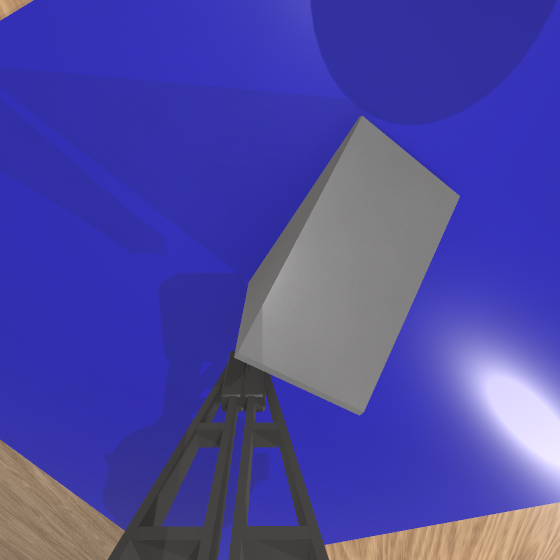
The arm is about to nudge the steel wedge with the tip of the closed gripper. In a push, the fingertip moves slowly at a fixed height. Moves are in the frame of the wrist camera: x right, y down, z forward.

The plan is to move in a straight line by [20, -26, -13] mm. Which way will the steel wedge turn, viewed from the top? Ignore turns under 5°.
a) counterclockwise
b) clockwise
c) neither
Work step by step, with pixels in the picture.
The push goes from [248, 358] to [306, 288].
In the picture, it goes mostly up.
The center of mass is at [335, 279]. Projected to the push's height, it's at [340, 291].
The push's line passes left of the center of mass.
Pushing up, left of the center of mass, turns it clockwise.
Answer: b
